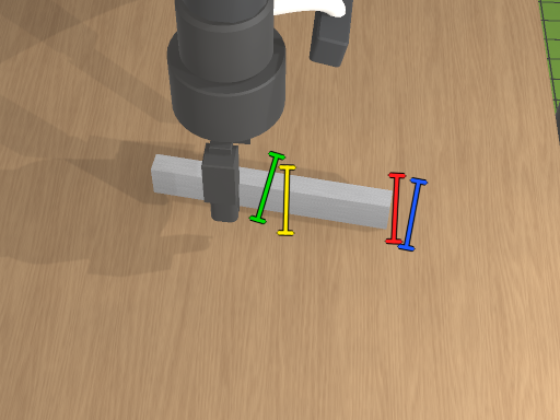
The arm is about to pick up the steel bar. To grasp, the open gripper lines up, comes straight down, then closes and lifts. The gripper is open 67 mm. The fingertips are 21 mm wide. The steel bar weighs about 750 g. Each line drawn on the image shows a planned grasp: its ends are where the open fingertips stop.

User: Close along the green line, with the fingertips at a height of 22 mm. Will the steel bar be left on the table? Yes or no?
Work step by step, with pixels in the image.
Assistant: Open fingertips: (257, 219) and (276, 155)
Way in: clear.
The fingers overlap it by 8 mm from their tips.
Width at the pads: 17 mm
Once gripped, the pads press on it head-on.
Weight: about 750 g
Center of mass: (271, 191), 3 mm horizontally from the middle of where it's gripped
The pads can hold that.
Answer: No
